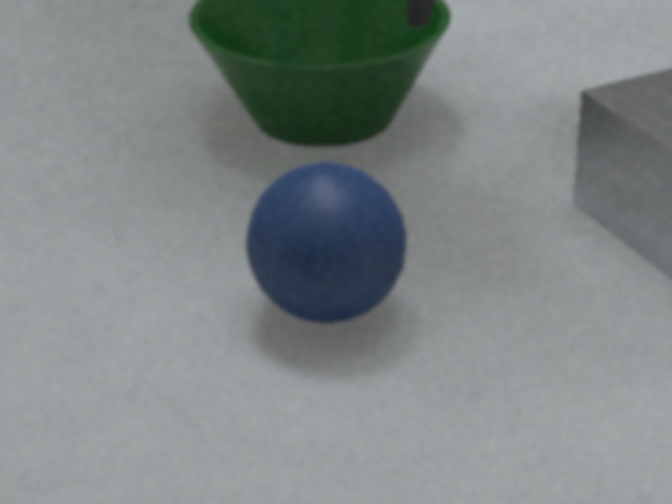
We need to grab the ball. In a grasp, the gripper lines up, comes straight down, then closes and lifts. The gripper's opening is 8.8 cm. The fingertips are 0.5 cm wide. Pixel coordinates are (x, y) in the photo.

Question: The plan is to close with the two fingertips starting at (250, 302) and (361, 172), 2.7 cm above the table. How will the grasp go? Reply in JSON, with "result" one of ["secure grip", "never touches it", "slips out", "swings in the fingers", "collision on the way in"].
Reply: {"result": "secure grip"}
